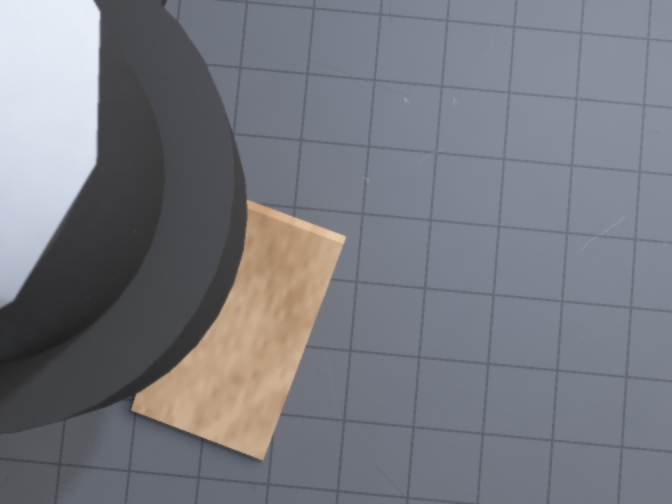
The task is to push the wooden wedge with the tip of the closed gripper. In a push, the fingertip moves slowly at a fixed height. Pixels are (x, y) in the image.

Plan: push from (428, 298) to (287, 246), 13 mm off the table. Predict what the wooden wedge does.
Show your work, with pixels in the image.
In the image, it goes mostly left.
The center of mass is at (247, 296).
The push's line passes above the center of mass.
Pushing left, above the center of mass, turns it counterclockwise.
Answer: It slides, and turns counterclockwise by about 15° (seen from above).
